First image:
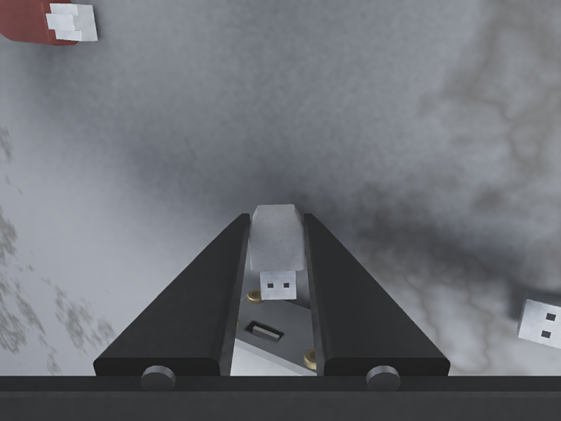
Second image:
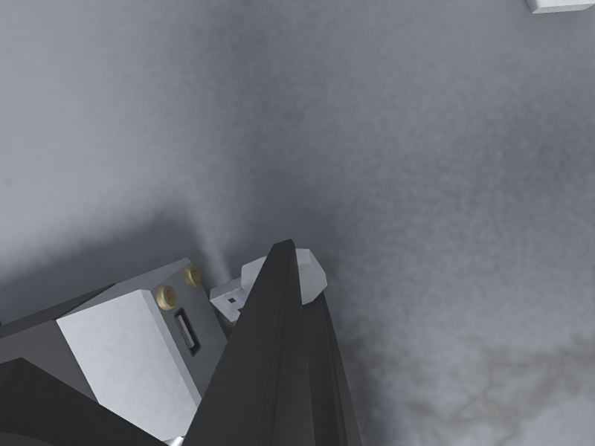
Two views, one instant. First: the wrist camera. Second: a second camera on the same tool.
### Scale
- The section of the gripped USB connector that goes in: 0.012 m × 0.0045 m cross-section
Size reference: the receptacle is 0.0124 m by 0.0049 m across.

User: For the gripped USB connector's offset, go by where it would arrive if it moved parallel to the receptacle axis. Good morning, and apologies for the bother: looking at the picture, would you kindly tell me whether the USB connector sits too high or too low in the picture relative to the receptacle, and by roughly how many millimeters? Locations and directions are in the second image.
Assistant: Too high, by 4 mm
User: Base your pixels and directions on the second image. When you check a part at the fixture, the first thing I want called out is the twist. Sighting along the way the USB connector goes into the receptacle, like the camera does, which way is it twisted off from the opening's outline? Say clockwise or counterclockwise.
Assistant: counterclockwise
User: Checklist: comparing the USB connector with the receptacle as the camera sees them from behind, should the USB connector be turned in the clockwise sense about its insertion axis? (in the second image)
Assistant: Yes
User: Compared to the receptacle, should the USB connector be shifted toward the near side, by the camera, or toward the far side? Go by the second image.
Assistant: Toward the near side, 10 mm.
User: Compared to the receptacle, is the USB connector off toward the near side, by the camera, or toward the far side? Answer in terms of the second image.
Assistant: Toward the far side, 10 mm.
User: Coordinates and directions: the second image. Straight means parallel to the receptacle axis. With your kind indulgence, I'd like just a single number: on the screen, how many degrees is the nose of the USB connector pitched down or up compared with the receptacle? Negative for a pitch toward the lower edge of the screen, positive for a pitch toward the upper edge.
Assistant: -3°
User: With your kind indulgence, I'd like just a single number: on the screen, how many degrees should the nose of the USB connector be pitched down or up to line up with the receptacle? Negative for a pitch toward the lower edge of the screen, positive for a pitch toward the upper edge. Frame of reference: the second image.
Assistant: +3°
